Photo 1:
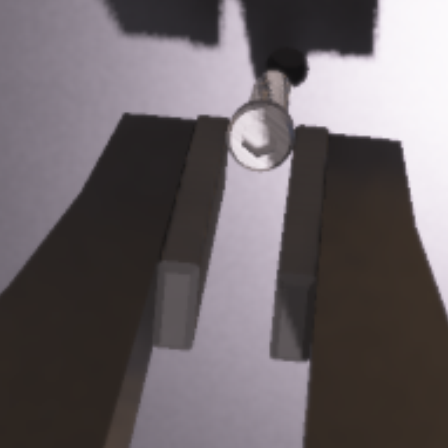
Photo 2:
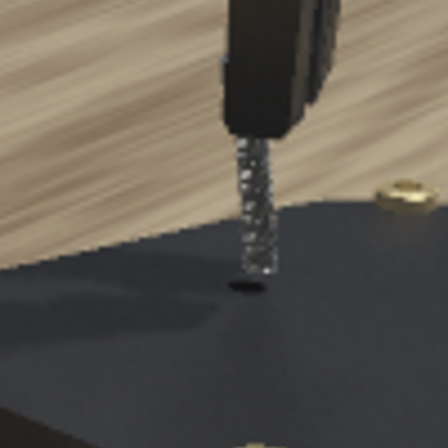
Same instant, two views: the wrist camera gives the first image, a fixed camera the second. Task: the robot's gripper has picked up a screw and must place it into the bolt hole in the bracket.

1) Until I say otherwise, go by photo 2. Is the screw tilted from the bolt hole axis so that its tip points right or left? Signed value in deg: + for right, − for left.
9.0

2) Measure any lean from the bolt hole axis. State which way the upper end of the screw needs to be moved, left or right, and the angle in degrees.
Right, 9.0 degrees

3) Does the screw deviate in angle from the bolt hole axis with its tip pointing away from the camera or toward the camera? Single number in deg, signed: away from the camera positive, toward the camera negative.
-1.2

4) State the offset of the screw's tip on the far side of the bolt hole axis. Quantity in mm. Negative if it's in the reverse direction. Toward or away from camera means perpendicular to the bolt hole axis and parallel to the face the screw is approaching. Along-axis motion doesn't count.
-1

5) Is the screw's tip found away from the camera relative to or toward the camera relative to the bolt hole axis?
toward

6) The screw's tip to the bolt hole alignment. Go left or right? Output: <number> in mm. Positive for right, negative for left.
-1

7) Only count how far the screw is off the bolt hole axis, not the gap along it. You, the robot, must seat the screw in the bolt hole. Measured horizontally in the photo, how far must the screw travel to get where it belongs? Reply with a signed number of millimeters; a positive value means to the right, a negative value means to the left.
-1 mm
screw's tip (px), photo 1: [272, 89]
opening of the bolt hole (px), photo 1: [287, 68]
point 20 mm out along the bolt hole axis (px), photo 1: [272, 165]
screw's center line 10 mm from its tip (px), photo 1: [266, 115]
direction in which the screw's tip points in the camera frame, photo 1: [0.03, -0.02, 1.00]
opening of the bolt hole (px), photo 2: [247, 286]
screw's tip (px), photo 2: [260, 270]
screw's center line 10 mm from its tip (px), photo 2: [253, 152]
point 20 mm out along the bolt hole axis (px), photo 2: [269, 51]
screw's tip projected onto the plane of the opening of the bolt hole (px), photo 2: [258, 291]
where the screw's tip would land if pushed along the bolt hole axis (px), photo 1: [274, 81]
